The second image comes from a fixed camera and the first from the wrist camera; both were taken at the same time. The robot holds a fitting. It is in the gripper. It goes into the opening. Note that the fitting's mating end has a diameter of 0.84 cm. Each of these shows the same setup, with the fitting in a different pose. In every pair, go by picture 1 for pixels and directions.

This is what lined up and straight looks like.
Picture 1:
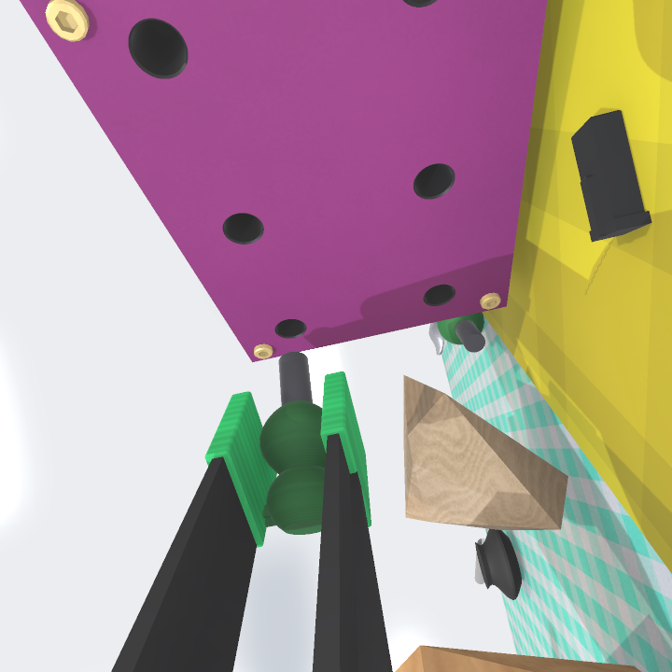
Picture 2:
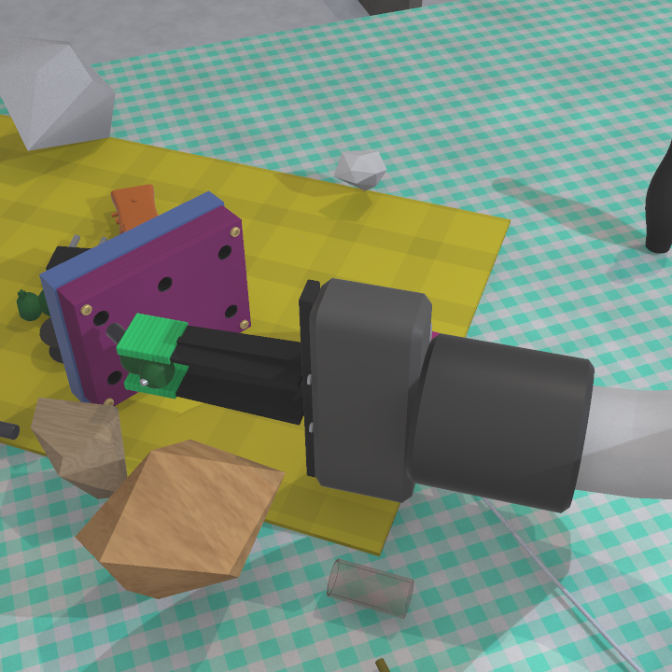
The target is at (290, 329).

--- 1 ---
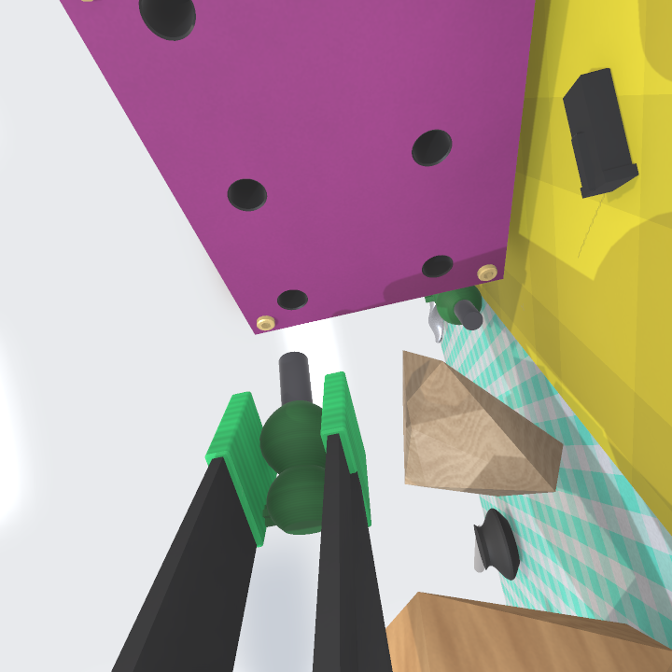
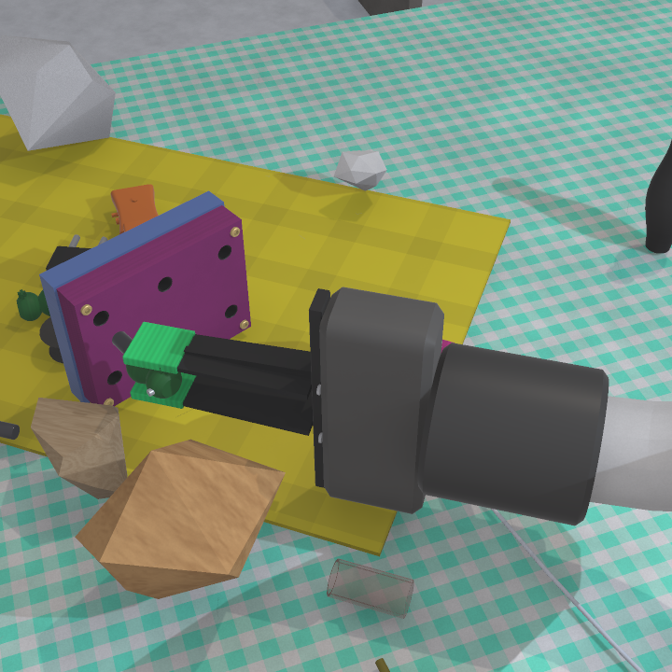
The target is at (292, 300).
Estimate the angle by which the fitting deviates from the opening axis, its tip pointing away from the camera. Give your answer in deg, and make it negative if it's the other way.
0

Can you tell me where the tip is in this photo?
(293, 359)

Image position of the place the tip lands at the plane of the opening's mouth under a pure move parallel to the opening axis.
(288, 305)

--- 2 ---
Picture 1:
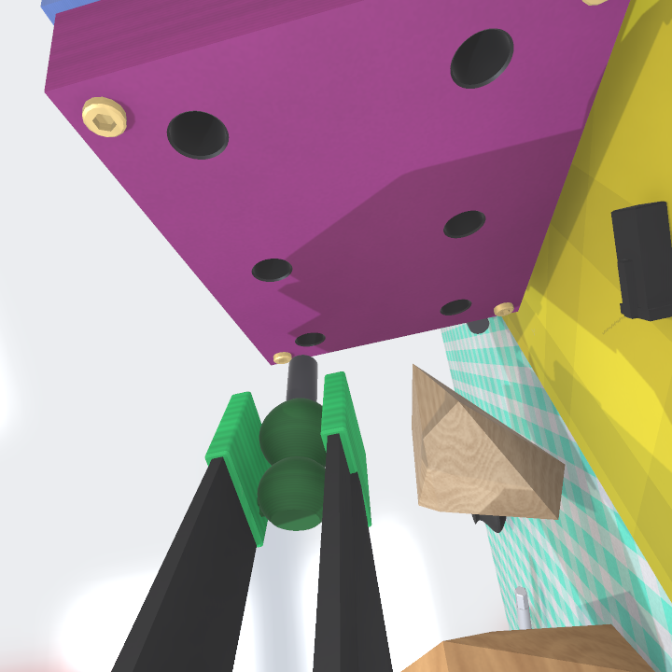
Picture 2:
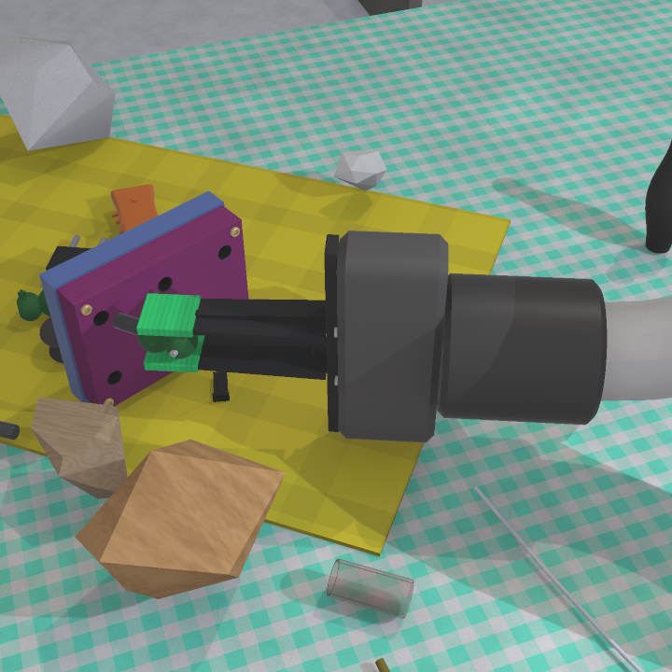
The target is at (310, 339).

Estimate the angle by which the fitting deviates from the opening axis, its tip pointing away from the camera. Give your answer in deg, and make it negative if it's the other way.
19

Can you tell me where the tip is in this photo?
(303, 364)

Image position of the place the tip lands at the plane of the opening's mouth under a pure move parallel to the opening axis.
(299, 335)

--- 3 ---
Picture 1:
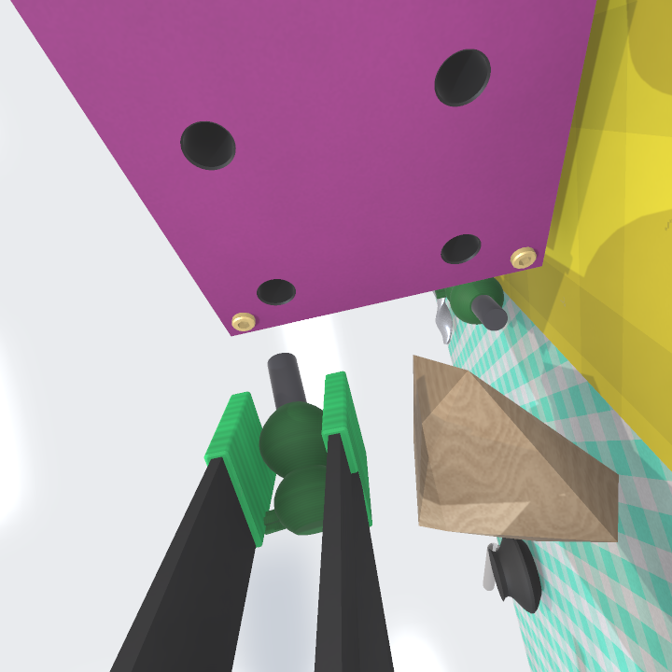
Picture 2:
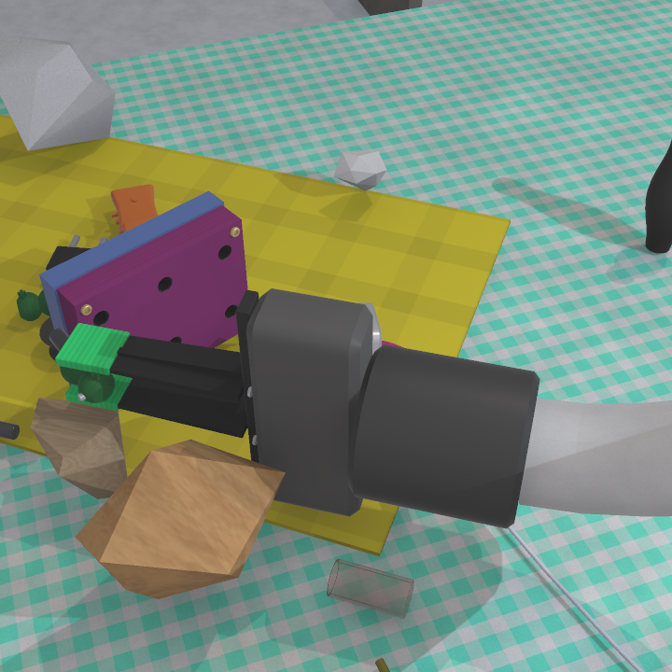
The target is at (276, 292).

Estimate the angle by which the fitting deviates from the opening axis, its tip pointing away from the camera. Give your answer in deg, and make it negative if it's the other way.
-2

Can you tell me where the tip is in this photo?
(281, 360)

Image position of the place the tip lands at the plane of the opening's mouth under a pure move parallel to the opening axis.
(281, 355)
